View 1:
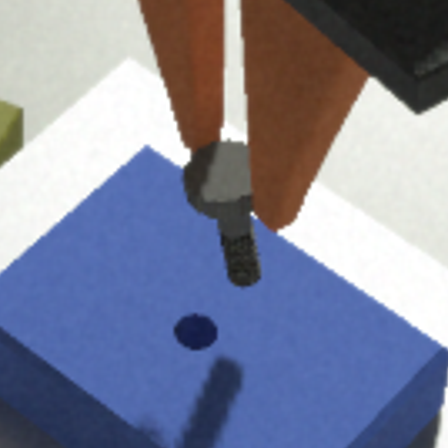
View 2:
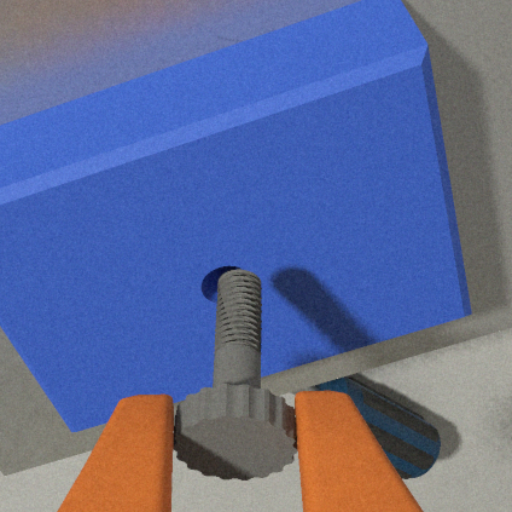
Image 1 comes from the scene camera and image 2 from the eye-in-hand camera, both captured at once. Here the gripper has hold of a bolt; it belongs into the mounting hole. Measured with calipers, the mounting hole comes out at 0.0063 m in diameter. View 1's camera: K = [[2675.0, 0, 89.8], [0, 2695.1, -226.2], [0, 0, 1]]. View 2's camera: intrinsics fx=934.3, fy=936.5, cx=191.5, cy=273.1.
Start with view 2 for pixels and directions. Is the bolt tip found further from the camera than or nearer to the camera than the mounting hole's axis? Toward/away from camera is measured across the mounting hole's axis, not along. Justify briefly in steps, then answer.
View 2: leading end at (239, 283), mounting hole at (226, 285)
View 1: leading end at (245, 275), mounting hole at (196, 331)
Let g be the gap along the axis, d the offset away from view 2's camera, and s the offset to the right in view 2
s ≈ 1.6 mm
In view 2 it looks 0.0 mm out along the axis: 0.68 g + 0.73 d - 0.01 s = 0.0
In view 1 it looks 8.4 mm out along the axis: 0.6 g - 0.58 d - 0.55 s = 8.4
Solving: g = 8.1 mm, d = -7.6 mm
So: nearer

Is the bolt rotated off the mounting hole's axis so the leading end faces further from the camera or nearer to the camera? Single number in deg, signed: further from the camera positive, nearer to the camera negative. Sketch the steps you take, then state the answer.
If it were straight, the bolt would be seen about 43° from end-on
It's seen about 49° from end-on
Its tail end leans 49 - 43 = 6° further from the camera, so its leading end points nearer to the camera
So: -6

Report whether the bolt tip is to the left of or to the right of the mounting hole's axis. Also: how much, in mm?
right, 1.6 mm

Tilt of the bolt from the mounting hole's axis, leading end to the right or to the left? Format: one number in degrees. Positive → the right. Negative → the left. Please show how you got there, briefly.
Leading end at (239, 283)
20 mm back along its center line: (235, 439)
If it were straight, that would be at (270, 423)
The difference has a component of 37.9 px to the left
At about 10.42 px/mm, that's 37.9 / 10.42 = 3.6 mm
Its tail end leans asin(3.6 / 20) = 10° that way, so its leading end points to the right
So: 10
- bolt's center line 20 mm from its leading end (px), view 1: (225, 175)
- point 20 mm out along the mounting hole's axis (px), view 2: (251, 410)
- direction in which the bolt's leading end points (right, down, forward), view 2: [0.06, -0.75, 0.66]
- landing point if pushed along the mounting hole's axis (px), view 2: (229, 236)
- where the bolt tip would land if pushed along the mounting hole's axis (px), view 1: (241, 310)

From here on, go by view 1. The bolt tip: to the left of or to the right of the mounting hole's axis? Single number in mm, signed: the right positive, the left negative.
6.3

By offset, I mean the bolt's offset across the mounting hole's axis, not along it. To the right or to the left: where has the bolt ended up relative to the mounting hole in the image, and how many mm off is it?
To the right, 6.3 mm
